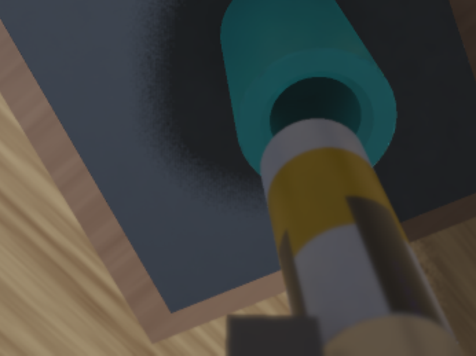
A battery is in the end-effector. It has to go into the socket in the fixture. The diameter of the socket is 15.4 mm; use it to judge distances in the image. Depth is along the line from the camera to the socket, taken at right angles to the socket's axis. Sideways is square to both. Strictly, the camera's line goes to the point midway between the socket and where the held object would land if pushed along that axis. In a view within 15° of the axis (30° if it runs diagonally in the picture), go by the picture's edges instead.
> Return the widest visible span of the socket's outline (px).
94 px

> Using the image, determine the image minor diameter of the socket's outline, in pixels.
82 px

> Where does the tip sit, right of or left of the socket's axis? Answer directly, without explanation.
Left

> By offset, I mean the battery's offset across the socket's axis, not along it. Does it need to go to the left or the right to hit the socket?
right

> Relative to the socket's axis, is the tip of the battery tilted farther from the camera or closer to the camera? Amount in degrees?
0°

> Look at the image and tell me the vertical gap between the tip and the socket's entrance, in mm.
20.2 mm

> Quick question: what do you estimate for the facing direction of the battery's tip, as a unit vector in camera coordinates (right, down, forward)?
[-0.07, -0.35, 0.93]

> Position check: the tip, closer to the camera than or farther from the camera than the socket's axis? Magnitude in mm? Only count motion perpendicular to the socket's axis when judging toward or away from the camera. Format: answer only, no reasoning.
Closer, 6.0 mm

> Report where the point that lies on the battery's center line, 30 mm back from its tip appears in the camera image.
(367, 323)

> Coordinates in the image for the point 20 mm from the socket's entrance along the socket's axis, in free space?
(344, 191)

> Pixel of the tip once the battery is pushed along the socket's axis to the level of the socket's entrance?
(289, 98)

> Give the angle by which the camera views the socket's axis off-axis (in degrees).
30°

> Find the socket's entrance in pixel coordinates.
(317, 123)

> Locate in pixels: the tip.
(312, 164)
